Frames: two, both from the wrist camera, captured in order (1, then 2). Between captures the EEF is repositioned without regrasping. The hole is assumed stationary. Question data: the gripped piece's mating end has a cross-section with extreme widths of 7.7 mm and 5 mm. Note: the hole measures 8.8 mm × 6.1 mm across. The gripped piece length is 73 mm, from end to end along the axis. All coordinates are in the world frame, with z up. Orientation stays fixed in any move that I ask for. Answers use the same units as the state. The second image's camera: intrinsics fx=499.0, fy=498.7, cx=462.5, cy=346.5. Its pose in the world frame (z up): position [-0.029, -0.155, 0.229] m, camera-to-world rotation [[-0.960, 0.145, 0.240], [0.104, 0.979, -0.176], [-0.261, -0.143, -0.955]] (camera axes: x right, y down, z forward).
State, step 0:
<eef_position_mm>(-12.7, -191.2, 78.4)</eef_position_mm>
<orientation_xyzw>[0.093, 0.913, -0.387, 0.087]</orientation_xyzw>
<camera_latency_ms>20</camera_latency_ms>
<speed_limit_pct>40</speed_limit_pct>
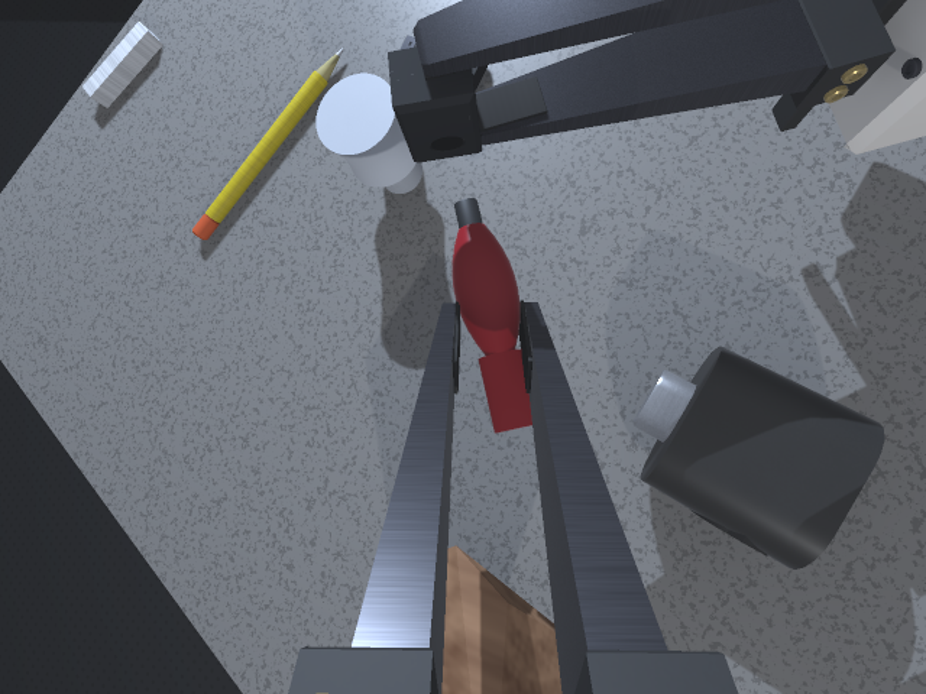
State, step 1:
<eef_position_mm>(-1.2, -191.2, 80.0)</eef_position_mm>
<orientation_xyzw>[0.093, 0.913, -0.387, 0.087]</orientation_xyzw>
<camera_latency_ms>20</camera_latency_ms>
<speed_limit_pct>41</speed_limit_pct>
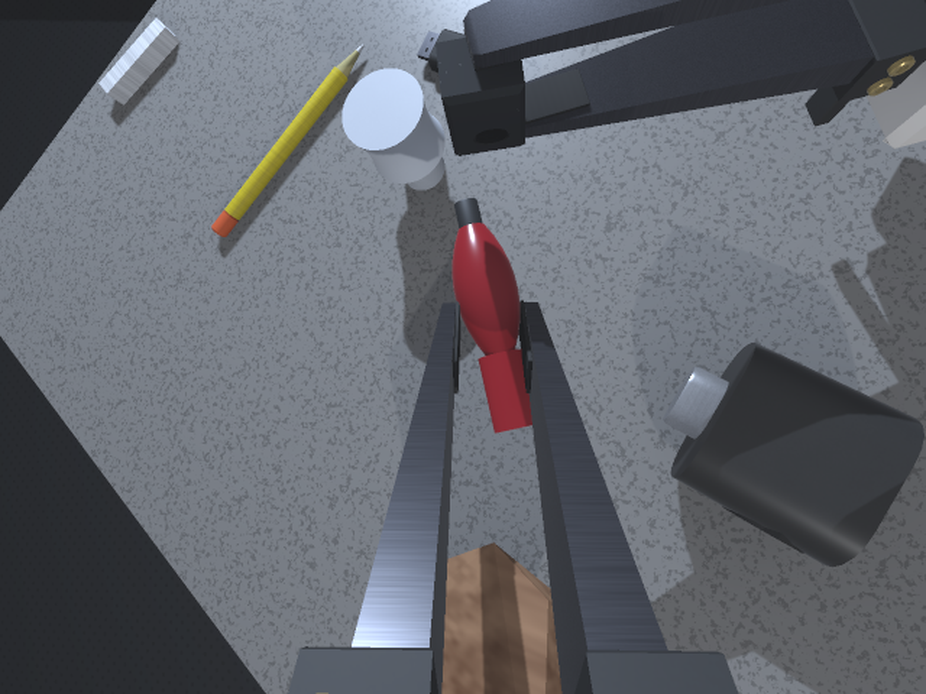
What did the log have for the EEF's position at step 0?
(-12.7, -191.2, 78.4)
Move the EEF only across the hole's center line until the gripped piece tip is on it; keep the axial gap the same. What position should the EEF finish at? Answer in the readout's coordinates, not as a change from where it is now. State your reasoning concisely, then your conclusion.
Now at (-1.2, -191.2, 80.0)
Move by (-15.0, -0.5, 29.3)
x: -1.2 - 15.0 = -16.2
y: -191.2 - 0.5 = -191.7
z: 80.0 + 29.3 = 109.3
Answer: (-16.2, -191.7, 109.3)
